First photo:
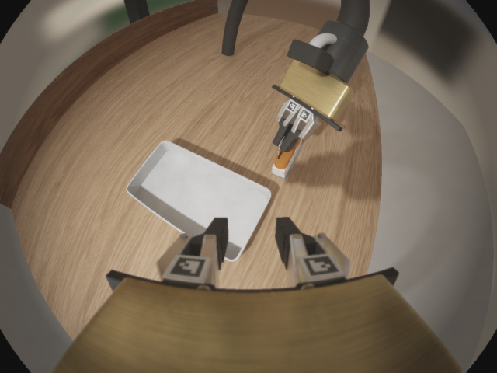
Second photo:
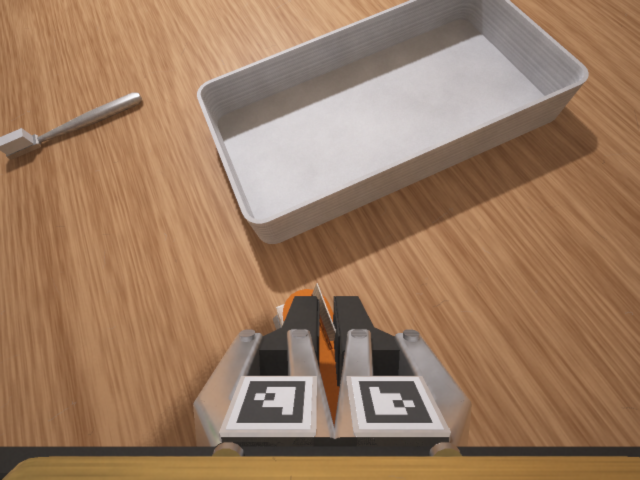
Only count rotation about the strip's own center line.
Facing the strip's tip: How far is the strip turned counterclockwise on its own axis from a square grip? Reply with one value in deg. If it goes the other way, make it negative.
-21.2
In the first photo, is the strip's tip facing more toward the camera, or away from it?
Away
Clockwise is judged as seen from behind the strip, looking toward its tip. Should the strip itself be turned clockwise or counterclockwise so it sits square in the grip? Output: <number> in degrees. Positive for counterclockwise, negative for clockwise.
-21.2
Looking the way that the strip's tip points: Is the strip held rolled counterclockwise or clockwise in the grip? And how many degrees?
Counterclockwise, 21.2 degrees
